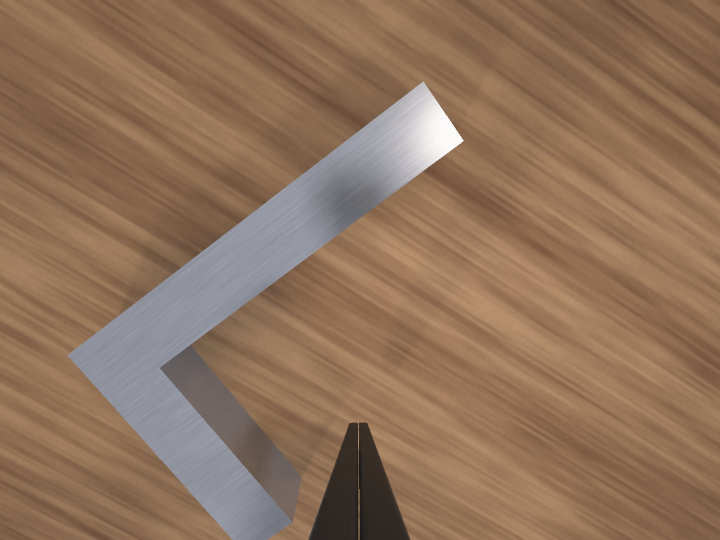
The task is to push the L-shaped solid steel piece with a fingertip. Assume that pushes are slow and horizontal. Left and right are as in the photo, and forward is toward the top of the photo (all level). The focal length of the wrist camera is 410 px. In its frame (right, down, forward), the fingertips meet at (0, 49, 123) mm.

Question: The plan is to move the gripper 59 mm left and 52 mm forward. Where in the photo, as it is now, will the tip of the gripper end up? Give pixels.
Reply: (148, 260)

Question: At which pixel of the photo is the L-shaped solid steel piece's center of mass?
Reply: (248, 316)

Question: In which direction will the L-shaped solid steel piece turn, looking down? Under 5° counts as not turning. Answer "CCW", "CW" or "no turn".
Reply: CW
